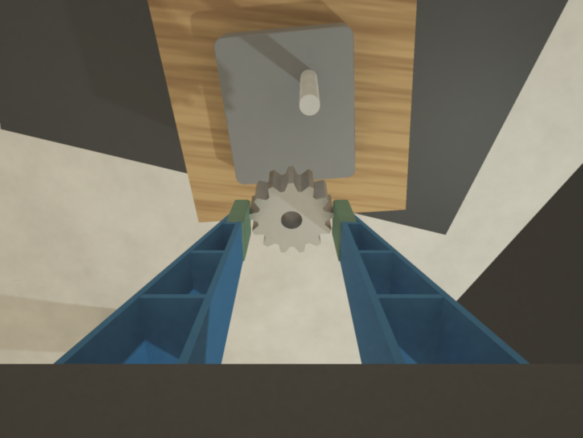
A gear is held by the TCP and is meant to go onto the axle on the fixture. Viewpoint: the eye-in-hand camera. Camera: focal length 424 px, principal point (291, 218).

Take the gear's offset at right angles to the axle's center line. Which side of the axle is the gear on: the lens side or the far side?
the far side

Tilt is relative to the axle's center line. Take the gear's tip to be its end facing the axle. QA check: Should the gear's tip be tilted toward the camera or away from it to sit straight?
The tip should be tilted 4° away from the camera.

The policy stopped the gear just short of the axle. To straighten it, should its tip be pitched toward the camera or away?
Its tip should be pitched away from the camera.

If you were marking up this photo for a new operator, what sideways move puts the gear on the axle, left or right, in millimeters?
Right, 6.4 mm

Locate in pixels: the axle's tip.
(309, 105)

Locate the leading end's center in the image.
(291, 201)

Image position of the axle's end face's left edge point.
(299, 105)

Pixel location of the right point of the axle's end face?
(320, 105)

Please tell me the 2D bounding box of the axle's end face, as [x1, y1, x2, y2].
[299, 94, 320, 115]

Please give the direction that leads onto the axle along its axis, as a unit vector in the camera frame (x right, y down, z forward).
[0.03, -0.51, 0.86]

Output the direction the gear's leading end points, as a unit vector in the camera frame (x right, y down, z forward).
[0.00, -0.56, 0.83]

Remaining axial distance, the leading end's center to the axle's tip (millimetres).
7.2 mm

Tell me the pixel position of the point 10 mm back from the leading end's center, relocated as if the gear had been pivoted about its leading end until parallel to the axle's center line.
(290, 213)

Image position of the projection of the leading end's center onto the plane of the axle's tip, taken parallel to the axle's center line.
(292, 193)
